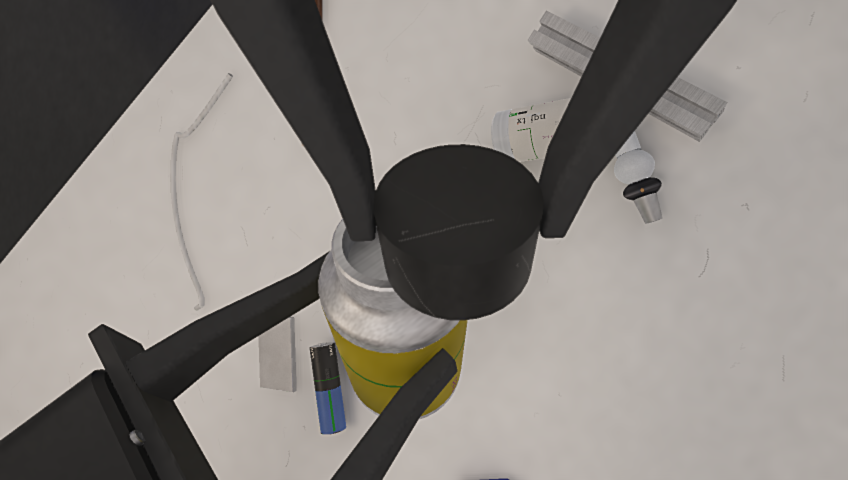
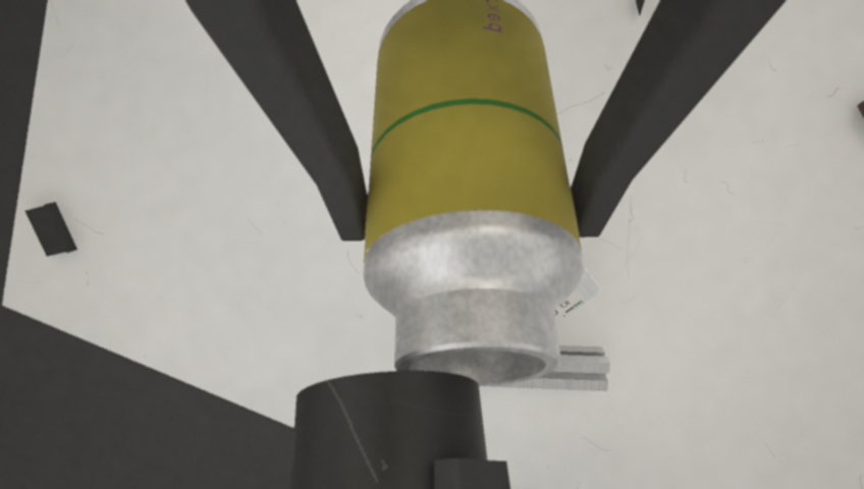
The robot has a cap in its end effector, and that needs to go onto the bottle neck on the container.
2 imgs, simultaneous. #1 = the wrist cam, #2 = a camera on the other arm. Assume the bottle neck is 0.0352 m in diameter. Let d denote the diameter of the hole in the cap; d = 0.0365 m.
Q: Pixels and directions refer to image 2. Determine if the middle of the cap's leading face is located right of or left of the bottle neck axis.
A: Left

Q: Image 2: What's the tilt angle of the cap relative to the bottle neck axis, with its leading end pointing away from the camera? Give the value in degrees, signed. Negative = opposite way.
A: 0

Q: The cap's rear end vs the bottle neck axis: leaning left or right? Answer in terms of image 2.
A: Right

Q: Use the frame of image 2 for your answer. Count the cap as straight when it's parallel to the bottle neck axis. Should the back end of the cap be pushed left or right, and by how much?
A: Left, 4°

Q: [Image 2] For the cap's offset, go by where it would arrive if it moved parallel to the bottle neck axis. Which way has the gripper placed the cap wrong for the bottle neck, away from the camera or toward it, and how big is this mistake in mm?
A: Away from the camera, 9 mm.

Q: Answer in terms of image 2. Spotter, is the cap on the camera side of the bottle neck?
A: No
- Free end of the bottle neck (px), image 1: [391, 239]
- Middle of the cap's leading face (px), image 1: [457, 257]
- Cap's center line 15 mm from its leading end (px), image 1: [457, 220]
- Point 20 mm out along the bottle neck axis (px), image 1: [385, 192]
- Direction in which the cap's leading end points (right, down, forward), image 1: [0.05, 0.64, 0.77]
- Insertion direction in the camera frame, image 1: [0.00, 0.61, 0.79]
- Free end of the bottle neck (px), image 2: [476, 369]
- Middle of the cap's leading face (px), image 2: [389, 393]
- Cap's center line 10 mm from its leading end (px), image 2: [390, 441]
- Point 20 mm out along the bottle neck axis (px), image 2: [482, 473]
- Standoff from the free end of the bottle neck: 3 mm
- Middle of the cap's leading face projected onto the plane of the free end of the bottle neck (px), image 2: [390, 379]
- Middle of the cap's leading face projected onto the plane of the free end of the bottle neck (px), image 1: [457, 263]
